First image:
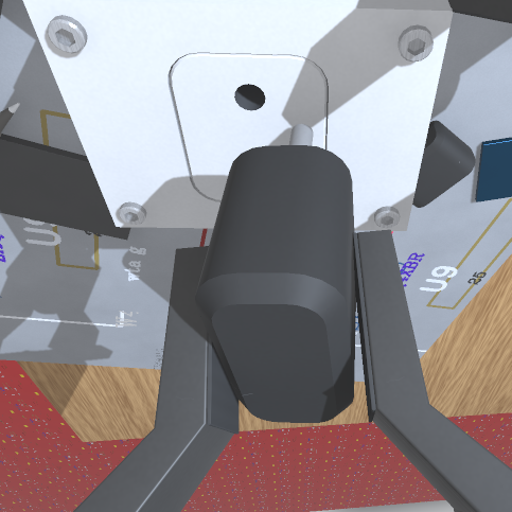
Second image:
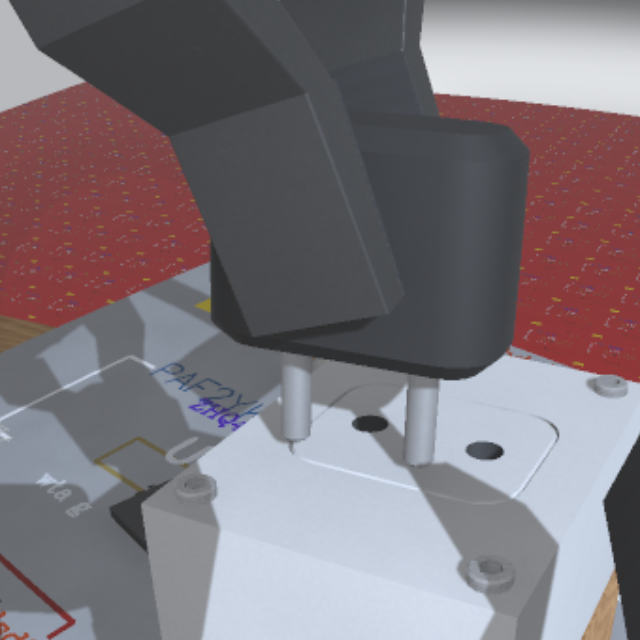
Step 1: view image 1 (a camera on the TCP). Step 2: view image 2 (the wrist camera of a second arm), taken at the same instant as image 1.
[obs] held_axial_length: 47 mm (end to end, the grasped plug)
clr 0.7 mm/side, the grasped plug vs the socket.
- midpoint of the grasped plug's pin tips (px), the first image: [307, 169]
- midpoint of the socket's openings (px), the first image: [253, 138]
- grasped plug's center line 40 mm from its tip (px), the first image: [287, 332]
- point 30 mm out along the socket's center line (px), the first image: [238, 252]
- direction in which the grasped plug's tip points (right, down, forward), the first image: [0.05, -0.75, 0.66]
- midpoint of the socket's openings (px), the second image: [426, 436]
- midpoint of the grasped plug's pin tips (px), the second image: [355, 448]
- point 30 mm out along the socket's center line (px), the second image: [431, 246]
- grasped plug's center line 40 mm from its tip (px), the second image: [365, 172]
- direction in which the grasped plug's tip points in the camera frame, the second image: [-0.03, 0.88, 0.47]
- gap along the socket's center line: 2 mm
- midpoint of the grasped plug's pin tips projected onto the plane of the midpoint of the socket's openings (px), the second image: [355, 458]
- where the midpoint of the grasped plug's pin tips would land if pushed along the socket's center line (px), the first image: [307, 163]
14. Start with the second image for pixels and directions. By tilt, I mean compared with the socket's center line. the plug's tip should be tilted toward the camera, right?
no
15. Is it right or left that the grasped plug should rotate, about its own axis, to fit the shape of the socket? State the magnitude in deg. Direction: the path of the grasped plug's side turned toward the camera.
left, 5.6°
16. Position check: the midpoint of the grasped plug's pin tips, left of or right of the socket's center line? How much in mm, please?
left, 10 mm
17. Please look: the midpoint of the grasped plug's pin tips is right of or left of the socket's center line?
left
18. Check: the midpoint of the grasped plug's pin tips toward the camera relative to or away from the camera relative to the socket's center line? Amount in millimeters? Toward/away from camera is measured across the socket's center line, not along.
toward, 7 mm
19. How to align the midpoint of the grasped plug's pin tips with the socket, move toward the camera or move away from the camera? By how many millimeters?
away, 7 mm
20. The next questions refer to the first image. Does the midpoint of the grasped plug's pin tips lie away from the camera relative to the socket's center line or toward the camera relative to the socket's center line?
away
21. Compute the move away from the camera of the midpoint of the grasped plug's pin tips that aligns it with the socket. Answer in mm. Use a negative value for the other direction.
-5
